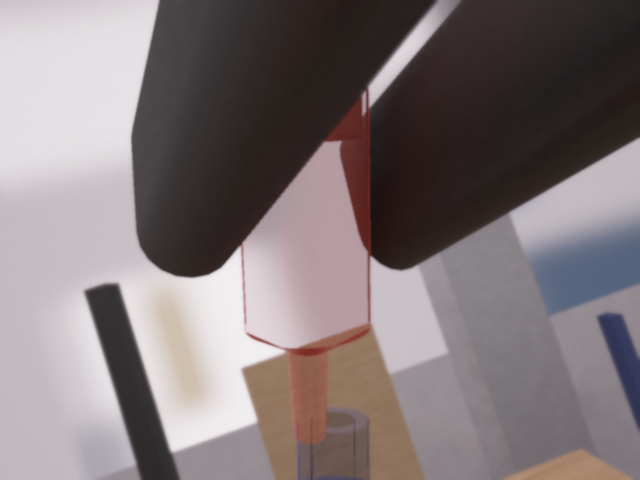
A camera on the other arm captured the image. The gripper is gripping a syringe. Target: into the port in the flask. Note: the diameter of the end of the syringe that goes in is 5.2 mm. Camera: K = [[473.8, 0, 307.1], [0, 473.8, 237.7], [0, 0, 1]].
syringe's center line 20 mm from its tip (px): x=306, y=285
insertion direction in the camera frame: [0.01, 1.00, -0.02]
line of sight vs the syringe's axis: 59.9°
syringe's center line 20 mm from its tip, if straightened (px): x=309, y=282
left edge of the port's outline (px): x=310, y=419
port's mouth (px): x=332, y=419
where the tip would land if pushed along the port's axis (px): x=310, y=438
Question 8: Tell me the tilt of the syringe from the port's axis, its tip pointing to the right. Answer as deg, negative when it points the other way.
0.9
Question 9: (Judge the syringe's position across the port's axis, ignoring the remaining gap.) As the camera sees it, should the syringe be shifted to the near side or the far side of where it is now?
the far side
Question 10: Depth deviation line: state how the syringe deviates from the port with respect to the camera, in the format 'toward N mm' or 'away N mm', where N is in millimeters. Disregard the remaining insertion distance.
toward 7.0 mm
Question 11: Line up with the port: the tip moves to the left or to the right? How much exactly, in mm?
3.1 mm right
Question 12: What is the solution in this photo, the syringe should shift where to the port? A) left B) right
B
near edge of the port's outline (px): x=333, y=427
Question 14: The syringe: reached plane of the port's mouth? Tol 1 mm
yes
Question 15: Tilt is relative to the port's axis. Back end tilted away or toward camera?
toward
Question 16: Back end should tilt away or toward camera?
away
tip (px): x=310, y=434
